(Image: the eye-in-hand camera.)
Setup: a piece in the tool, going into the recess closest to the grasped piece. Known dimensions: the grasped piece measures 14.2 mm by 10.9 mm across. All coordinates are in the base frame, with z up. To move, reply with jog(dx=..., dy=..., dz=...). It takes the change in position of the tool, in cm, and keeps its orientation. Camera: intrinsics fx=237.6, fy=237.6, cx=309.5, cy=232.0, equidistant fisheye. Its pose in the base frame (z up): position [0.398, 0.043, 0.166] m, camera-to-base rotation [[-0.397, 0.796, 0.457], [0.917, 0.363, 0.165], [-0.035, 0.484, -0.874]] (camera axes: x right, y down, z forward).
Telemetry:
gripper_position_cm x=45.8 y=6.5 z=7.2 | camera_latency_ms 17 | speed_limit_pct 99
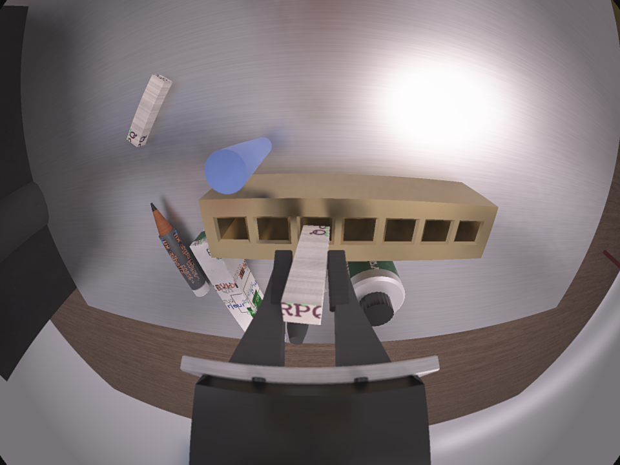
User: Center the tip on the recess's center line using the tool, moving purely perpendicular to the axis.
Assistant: jog(dx=-0.1, dy=-0.1, dz=0.0)
